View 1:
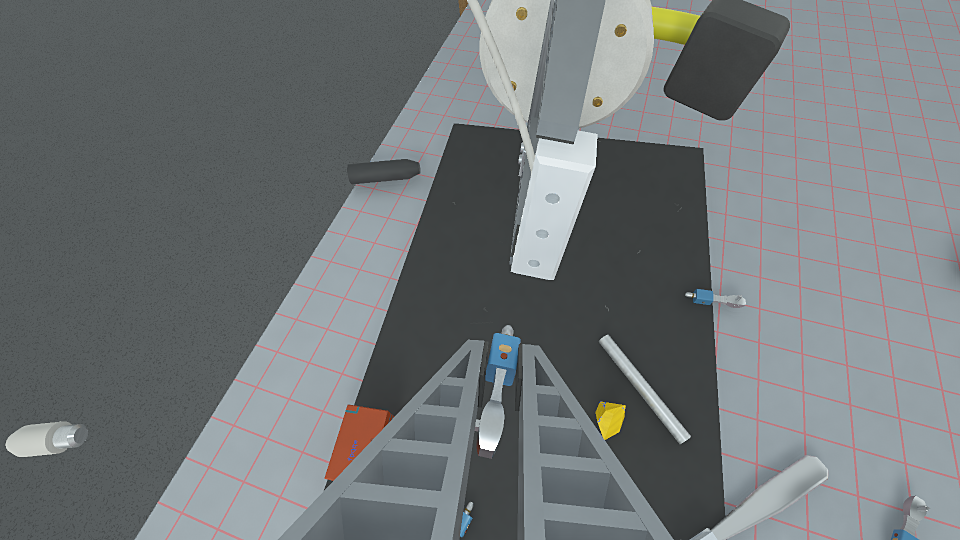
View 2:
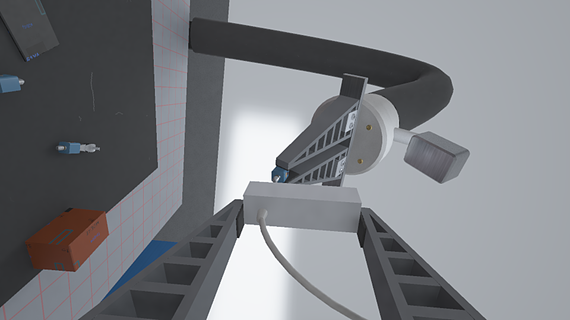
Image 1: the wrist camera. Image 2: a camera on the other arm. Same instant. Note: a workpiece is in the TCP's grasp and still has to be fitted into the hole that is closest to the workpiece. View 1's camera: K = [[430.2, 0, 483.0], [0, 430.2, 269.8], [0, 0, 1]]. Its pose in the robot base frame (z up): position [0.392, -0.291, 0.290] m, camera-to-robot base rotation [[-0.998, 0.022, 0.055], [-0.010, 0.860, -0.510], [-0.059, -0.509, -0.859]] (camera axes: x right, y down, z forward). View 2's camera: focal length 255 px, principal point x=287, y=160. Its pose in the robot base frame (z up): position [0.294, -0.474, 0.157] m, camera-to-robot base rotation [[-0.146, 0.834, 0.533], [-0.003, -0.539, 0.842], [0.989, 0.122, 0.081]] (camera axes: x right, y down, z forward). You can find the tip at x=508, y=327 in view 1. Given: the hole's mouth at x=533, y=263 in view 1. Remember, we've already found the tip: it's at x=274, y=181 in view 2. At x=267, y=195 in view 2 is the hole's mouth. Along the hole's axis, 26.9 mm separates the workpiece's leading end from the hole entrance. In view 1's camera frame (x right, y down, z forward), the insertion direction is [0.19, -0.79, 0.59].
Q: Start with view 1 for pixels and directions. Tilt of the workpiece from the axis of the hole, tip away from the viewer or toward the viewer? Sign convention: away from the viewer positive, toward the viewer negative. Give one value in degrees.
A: 12
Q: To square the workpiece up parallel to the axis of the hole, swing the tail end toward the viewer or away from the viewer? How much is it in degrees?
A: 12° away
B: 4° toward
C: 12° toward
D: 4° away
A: A
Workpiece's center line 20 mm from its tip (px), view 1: x=499, y=380
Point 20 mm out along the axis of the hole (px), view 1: x=526, y=311
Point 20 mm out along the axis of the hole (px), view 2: x=273, y=179
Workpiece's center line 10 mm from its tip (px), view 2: x=279, y=175
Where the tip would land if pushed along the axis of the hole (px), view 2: x=267, y=203
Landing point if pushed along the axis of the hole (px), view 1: x=520, y=261
